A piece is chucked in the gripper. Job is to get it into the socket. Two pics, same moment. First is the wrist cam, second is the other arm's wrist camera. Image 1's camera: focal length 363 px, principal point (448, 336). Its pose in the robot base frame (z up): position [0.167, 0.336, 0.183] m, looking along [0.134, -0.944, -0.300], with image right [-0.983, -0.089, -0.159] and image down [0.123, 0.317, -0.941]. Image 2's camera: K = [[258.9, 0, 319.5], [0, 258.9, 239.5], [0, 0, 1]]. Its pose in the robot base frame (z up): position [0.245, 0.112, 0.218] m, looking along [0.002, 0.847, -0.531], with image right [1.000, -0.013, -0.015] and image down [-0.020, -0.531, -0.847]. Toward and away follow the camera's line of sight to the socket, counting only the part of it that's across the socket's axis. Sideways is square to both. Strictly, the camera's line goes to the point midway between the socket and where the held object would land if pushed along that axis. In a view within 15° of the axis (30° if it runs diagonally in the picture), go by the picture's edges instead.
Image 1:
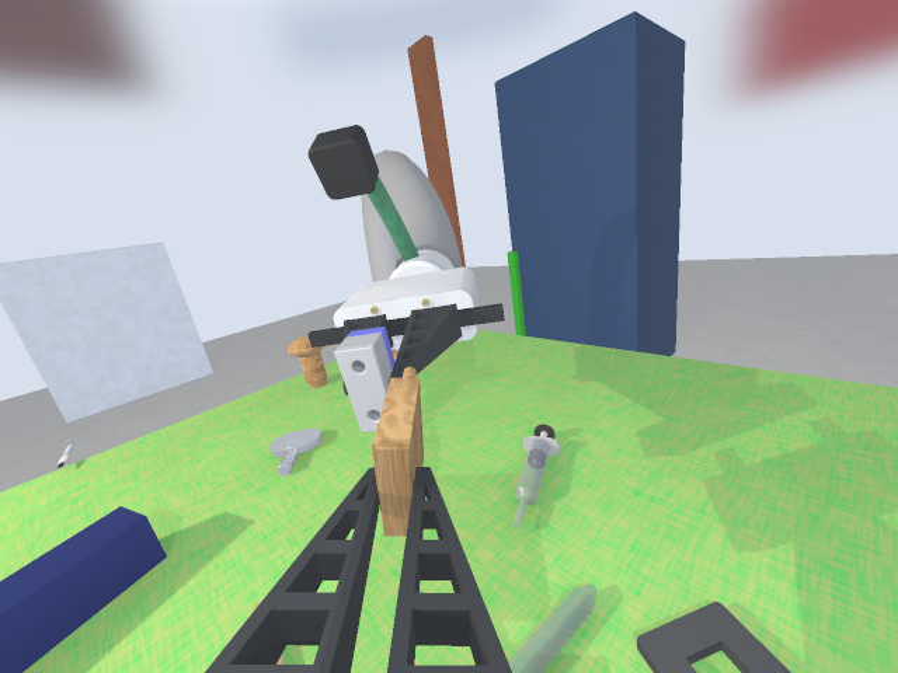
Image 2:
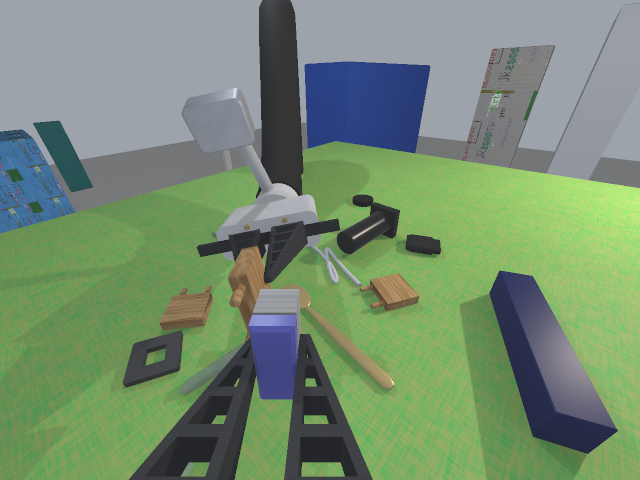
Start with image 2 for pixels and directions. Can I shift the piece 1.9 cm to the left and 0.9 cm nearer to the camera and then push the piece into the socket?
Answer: No. That move goes the wrong way. Tilt the piece's rear end 3° to the right and 4° nearer to the camera, pivoting on its tip. Roll it 10° anticlockwise, as seen from its rear end. Shift the piece 1.9 cm to the right and 0.9 cm nearer to the camera. Then guide it straight in.
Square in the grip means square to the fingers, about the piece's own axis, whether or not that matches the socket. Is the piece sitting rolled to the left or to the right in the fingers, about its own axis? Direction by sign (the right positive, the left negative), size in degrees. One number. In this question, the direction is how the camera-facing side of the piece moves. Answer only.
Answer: 0
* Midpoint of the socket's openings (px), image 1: (366, 392)
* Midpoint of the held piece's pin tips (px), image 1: (412, 396)
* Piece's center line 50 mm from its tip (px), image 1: (395, 494)
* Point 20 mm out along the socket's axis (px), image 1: (351, 420)
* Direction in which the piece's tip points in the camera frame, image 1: [0.01, -0.45, 0.89]
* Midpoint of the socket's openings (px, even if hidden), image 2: (283, 324)
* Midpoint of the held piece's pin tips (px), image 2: (242, 324)
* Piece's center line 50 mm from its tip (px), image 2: (257, 272)
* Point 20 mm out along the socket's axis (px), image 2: (287, 297)
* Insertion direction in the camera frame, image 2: [0.00, 0.44, -0.90]
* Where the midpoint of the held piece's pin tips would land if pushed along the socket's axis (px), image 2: (240, 328)
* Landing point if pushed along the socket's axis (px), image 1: (413, 392)
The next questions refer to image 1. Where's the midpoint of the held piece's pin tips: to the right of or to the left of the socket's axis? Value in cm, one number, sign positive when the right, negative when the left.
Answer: 1.9
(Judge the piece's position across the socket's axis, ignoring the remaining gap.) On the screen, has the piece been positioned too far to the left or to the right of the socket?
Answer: It has been positioned too far to the right.
